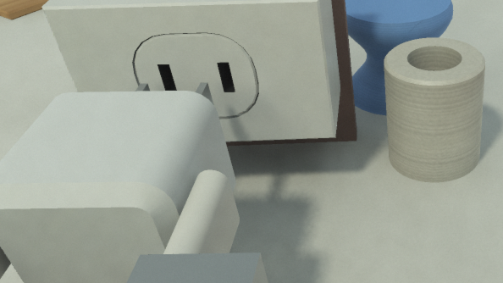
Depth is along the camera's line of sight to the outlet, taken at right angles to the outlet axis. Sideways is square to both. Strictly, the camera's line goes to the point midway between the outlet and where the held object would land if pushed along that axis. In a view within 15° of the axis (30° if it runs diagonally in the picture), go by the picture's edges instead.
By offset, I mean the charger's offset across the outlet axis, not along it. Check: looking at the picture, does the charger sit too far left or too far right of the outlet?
Too far left

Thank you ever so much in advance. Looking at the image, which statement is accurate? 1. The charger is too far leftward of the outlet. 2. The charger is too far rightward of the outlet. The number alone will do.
1

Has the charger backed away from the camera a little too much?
Yes

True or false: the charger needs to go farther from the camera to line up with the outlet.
False

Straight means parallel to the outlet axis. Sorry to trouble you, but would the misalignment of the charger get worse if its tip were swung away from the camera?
No

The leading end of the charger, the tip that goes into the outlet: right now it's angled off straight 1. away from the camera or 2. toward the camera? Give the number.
2
